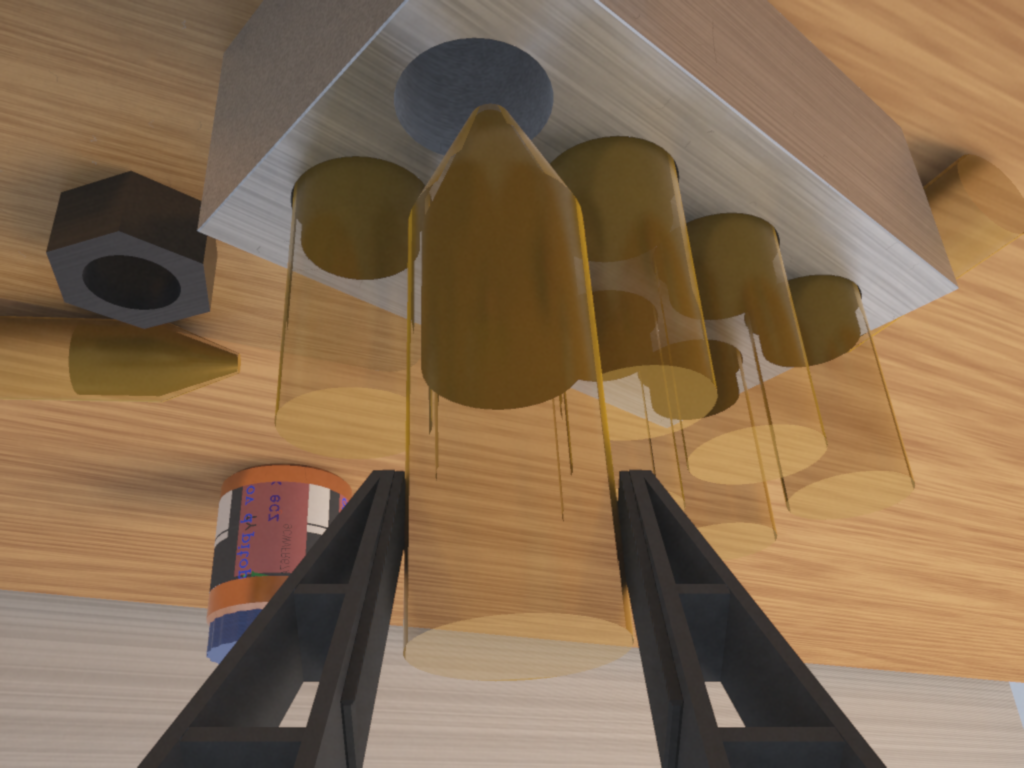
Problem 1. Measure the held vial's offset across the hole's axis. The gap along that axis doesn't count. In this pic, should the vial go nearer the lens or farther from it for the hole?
Farther
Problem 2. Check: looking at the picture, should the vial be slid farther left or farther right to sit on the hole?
Farther left
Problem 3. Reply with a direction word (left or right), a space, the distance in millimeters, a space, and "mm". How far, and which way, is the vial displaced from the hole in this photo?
right 2.5 mm
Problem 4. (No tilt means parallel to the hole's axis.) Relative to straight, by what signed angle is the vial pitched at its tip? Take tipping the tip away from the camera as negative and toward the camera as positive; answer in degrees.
-2.4°
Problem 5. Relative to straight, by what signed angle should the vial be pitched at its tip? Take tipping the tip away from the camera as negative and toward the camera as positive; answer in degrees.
+2.4°
